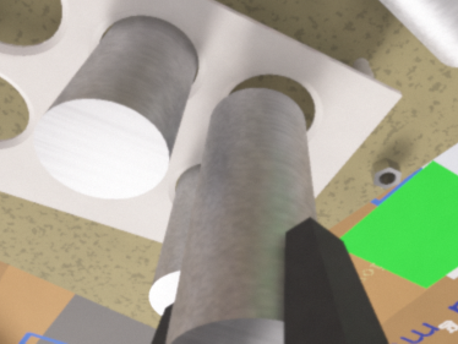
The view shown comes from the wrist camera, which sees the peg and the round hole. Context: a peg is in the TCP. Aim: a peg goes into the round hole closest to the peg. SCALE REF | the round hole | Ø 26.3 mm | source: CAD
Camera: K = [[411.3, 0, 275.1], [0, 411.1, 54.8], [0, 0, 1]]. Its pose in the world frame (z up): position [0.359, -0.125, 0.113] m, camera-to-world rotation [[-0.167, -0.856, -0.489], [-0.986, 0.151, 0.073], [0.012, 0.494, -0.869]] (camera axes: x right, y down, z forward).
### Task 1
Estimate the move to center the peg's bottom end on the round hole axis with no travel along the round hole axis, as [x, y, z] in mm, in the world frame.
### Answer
[-3.5, -2.6, 0.0]
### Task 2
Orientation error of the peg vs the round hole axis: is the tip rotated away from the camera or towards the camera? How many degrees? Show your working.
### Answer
Tip at (257, 127)
30 mm back along its center line: (253, 226)
If it were straight, that would be at (253, 226)
The difference has a component of 0.1 px away from the camera
At about 3.38 px/mm, that's 0.1 / 3.38 = 0.0 mm
Its rear end leans asin(0.0 / 30) = 0° that way
Answer: 0 degrees
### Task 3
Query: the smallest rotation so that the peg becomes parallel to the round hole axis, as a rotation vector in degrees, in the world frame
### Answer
[0, 0, 0]
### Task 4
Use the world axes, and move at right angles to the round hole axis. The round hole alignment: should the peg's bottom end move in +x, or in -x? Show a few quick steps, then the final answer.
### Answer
Move right ≈ 3.2 mm, along [-0.20, -0.98, 0.00]
Move away from the camera ≈ 2.9 mm, along [-0.98, 0.20, 0.00]
x: 3.2 × -0.2 + 2.9 × -0.98 = -3.5 mm
Answer: -x
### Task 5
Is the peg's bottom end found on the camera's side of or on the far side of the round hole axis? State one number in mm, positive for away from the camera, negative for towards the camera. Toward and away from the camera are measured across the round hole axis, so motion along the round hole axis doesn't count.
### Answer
-2.9
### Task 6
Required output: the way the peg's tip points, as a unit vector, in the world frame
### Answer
[0.00, 0.00, -1.00]
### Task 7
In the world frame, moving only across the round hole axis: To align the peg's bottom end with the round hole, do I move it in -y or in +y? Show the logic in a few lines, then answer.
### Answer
Move right ≈ 3.2 mm, along [-0.20, -0.98, 0.00]
Move away from the camera ≈ 2.9 mm, along [-0.98, 0.20, 0.00]
y: 3.2 × -0.98 + 2.9 × 0.2 = -2.6 mm
Answer: -y
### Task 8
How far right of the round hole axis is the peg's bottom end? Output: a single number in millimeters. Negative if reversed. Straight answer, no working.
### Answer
-3.2
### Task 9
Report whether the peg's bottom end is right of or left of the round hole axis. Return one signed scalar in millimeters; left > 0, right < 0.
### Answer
+3.2
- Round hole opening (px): (269, 115)
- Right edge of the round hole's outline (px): (315, 116)
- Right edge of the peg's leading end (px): (305, 128)
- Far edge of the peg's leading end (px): (257, 163)
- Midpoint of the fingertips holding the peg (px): (248, 272)
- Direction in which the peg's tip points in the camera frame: [-0.01, -0.50, 0.87]
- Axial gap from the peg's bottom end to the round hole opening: 9.1 mm
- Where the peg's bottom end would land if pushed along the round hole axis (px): (258, 106)
